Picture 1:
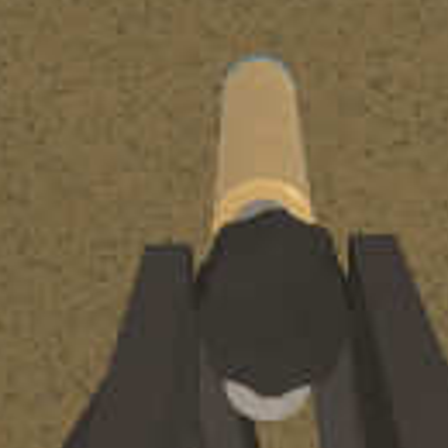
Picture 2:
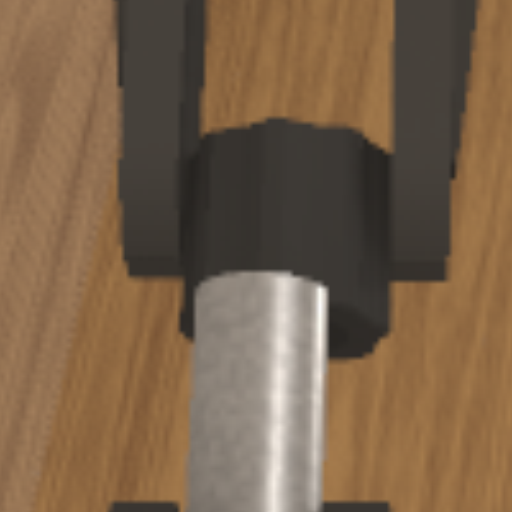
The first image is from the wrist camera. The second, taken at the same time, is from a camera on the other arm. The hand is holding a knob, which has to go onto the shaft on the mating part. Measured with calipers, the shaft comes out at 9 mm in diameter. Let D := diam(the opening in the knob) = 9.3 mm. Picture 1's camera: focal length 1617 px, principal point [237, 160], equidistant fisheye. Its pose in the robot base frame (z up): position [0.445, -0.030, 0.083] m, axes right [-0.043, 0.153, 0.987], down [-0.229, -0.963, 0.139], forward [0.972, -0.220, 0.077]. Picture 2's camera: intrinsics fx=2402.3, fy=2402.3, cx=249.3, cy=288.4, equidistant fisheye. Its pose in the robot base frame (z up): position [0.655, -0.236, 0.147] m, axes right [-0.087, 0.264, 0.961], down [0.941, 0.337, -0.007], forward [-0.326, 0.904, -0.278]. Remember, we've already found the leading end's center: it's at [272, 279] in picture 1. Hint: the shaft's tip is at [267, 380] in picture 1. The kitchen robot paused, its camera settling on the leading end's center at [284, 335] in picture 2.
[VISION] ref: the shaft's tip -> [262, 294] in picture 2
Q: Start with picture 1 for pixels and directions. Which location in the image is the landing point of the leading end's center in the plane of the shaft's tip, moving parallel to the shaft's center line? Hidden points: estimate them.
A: [272, 276]

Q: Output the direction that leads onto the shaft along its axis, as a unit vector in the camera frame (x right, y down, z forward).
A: [0.01, -0.22, 0.98]

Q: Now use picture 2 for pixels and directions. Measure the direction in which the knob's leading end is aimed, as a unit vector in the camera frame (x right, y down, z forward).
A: [-0.04, 0.94, -0.34]

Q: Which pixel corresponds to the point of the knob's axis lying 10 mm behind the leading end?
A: [289, 206]

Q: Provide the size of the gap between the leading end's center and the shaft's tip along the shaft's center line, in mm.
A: 1 mm

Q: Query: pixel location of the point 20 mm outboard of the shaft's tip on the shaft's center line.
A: [272, 28]

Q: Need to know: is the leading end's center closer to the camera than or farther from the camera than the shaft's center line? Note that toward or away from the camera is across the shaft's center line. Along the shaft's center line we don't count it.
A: farther

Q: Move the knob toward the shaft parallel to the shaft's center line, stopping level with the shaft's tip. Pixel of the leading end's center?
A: [284, 348]

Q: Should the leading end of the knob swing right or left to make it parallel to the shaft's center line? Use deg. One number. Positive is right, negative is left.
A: 0

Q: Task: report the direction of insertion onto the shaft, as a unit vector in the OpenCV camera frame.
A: [-0.04, 0.94, -0.34]

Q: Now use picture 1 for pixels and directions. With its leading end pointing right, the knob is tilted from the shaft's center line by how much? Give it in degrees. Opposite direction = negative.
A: 0
